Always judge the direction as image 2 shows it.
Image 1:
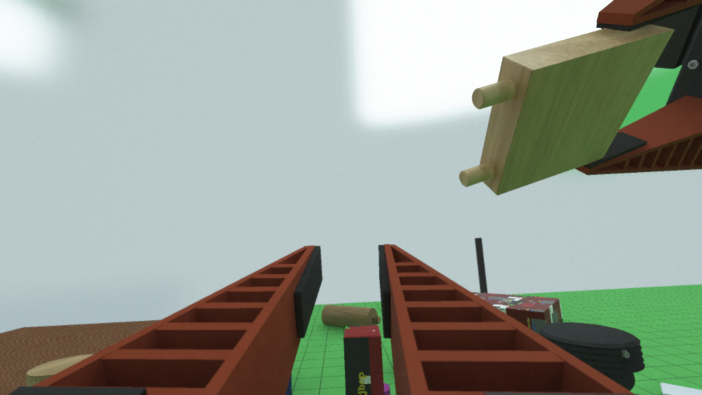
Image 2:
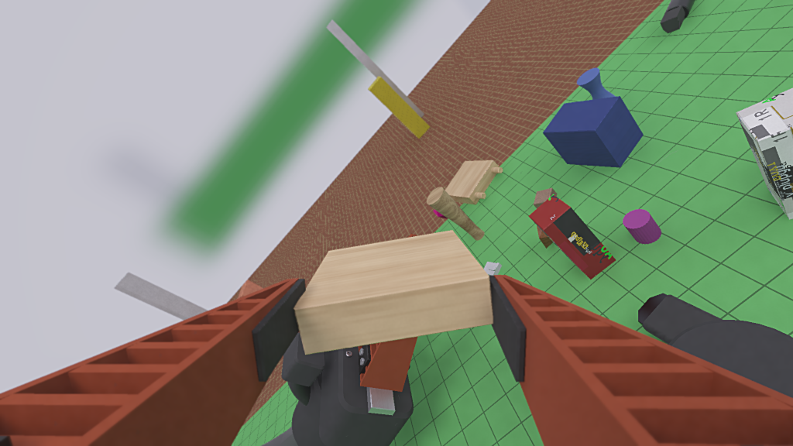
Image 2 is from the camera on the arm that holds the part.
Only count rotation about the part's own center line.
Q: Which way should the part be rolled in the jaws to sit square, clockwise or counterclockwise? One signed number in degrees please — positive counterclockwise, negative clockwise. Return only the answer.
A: -7
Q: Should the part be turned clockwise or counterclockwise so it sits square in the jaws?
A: clockwise
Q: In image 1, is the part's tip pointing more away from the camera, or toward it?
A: toward
